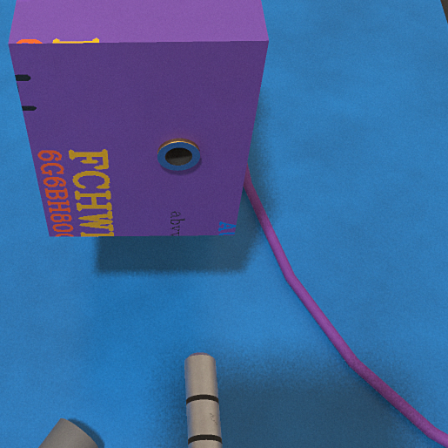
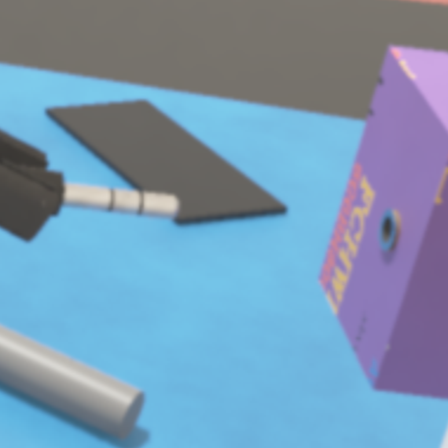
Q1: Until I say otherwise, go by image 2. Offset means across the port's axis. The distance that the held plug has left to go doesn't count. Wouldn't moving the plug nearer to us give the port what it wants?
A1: No
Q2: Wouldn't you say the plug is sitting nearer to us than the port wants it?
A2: Yes
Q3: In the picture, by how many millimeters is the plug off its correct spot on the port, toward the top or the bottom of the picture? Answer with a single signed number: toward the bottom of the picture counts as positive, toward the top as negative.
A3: +1 mm
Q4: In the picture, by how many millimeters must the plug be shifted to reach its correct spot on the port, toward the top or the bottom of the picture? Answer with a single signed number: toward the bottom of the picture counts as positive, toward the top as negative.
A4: -1 mm
